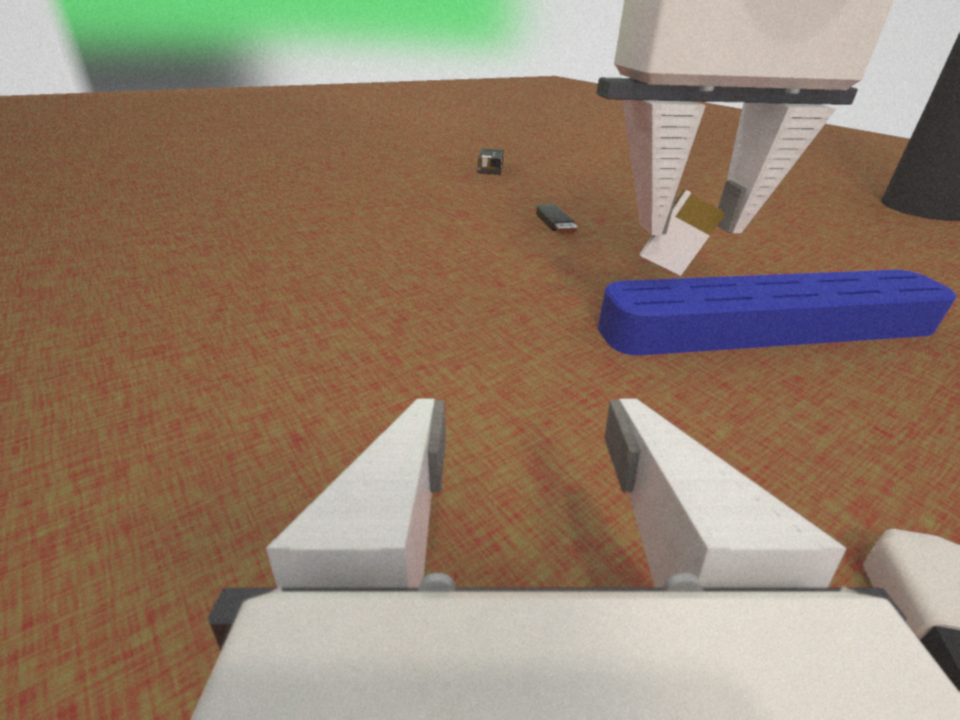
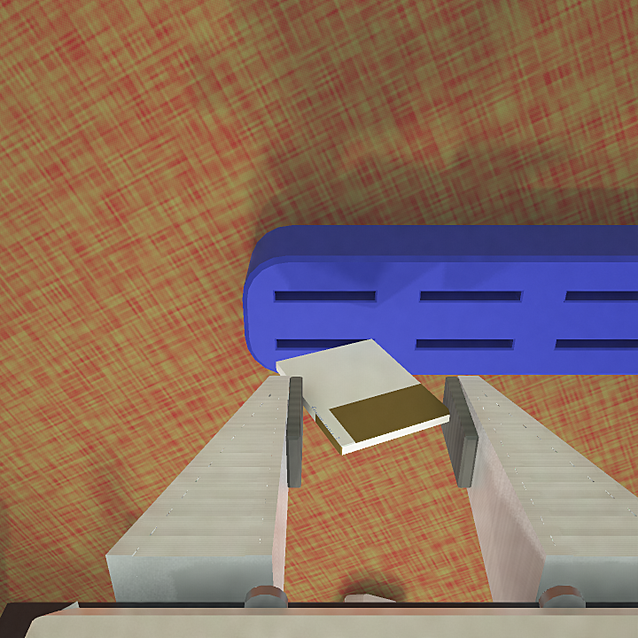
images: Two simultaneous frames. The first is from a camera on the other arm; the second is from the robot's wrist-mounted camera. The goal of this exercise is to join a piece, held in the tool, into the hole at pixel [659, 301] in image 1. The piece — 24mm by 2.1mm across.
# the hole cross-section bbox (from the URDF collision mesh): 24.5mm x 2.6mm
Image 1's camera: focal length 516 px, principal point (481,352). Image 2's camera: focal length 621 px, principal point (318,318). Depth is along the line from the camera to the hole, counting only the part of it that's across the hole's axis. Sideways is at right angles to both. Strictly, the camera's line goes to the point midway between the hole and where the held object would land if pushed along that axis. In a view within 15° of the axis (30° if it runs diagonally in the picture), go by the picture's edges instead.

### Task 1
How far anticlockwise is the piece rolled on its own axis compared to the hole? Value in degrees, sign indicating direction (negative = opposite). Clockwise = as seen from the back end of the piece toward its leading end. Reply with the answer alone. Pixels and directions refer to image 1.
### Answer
0
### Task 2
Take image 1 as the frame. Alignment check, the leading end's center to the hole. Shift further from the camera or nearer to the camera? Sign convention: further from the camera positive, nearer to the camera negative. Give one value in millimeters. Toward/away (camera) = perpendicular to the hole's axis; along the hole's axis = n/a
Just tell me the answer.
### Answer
-5
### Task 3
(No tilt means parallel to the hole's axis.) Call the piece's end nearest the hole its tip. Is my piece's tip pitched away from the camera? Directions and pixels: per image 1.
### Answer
No.
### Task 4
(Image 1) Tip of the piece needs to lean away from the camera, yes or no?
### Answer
Yes
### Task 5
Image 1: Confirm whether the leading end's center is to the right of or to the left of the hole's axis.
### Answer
Left
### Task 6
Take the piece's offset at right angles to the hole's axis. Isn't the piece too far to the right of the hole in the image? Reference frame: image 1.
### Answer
No
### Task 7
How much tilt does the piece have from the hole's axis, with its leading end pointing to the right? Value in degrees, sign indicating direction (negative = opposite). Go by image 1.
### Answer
-21
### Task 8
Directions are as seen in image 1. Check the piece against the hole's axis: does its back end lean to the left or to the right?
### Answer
Right
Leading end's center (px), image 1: (660,265)
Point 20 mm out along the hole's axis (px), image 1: (669,261)
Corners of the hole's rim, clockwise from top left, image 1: (632,301), (682,299), (685,302), (635,304)
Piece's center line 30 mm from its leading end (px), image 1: (702,205)
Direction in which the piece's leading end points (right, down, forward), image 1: [-0.45, 0.78, 0.42]
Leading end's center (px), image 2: (325,353)
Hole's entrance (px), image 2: (324,344)
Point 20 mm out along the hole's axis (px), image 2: (325,389)
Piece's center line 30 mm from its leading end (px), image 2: (393,427)
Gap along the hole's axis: 15 mm
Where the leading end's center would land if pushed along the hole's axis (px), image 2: (324,321)
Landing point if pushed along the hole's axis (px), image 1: (652,295)
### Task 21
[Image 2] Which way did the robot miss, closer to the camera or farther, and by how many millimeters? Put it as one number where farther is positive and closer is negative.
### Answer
-7 mm
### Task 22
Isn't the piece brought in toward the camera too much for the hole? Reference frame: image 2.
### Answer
Yes
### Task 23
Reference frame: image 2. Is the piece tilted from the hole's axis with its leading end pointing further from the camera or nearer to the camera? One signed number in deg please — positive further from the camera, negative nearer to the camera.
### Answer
0
